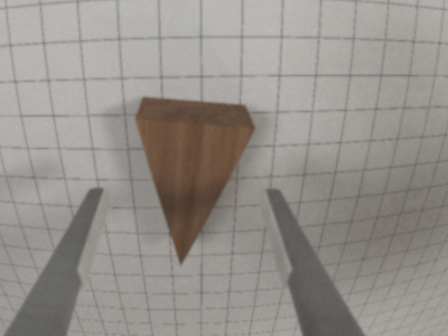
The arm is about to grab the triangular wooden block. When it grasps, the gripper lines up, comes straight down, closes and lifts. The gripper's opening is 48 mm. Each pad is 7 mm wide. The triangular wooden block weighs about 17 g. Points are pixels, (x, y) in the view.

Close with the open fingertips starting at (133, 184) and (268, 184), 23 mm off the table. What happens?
A finger catches its edge, and pushes it aside.
